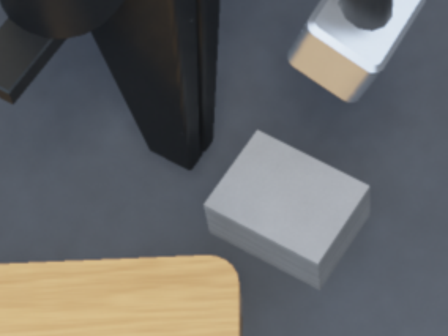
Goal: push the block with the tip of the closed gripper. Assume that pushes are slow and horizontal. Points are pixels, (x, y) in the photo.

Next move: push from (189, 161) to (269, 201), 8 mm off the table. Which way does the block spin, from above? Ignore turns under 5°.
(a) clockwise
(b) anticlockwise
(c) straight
c
